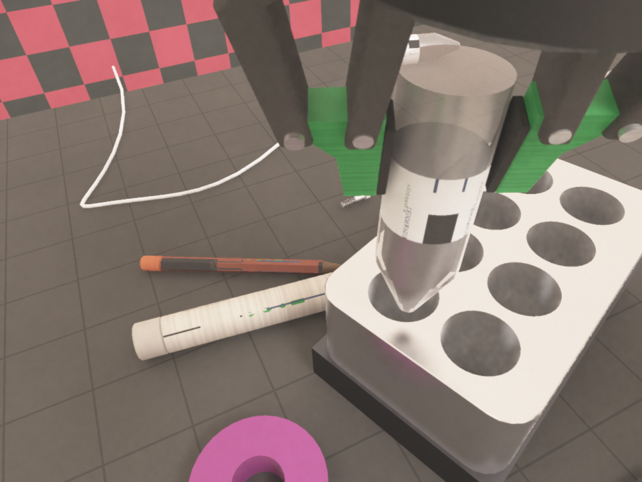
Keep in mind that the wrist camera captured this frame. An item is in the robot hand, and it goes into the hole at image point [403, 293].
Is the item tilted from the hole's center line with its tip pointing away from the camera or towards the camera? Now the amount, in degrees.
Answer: towards, 1°
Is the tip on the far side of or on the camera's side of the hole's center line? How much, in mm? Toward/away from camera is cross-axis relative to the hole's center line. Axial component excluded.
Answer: camera's side, 13.5 mm
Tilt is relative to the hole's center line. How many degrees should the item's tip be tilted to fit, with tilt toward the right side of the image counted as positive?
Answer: 2°
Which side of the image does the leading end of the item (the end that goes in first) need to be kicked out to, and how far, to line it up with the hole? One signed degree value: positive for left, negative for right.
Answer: -2°
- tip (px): x=407, y=304
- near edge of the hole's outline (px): x=399, y=321
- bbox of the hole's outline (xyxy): [367, 267, 439, 322]
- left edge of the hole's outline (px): x=368, y=287
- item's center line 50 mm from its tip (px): x=430, y=193
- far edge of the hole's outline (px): x=407, y=267
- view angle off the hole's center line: 40°
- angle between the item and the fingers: 20°
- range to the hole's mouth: 19.0 cm
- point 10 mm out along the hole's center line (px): x=405, y=276
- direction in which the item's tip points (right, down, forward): [0.00, 0.72, 0.70]
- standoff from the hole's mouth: 10.1 mm
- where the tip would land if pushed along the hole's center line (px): x=404, y=321
